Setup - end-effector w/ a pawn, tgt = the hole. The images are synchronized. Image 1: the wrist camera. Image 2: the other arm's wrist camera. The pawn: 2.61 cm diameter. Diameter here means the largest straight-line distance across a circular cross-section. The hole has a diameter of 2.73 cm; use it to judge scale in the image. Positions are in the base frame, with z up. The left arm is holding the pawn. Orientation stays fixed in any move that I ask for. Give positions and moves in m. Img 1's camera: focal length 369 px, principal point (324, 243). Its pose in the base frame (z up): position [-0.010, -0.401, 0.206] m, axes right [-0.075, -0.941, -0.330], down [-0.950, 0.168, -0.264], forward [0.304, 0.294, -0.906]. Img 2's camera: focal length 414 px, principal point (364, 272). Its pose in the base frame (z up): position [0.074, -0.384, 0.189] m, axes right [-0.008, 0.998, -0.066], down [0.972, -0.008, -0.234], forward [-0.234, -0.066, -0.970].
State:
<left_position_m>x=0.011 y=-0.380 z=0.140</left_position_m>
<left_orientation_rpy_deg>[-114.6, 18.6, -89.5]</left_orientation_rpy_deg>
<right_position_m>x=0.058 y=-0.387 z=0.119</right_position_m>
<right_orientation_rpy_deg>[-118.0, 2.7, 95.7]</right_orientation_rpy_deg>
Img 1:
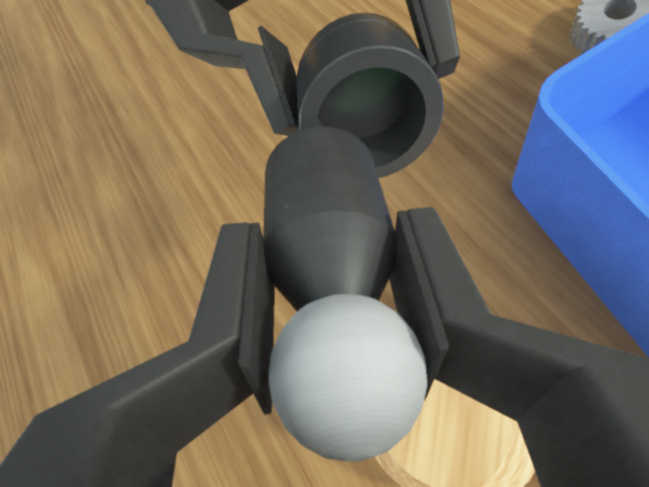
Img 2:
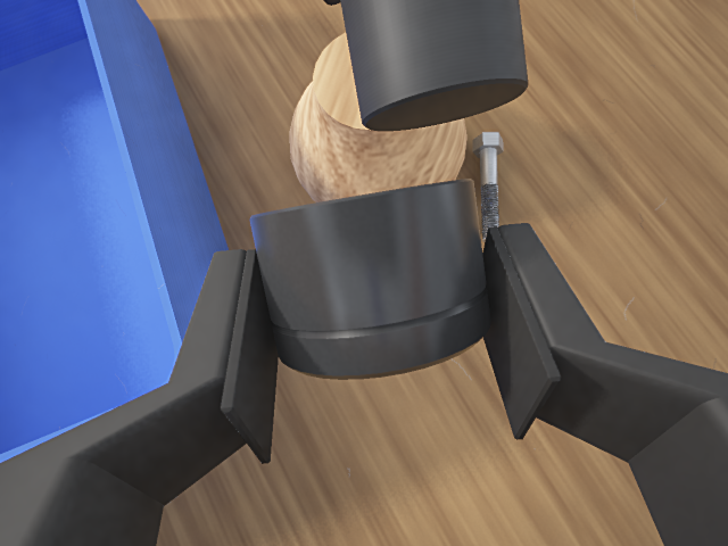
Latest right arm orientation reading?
[-118.0, 2.7, 95.7]
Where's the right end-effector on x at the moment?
0.058 m
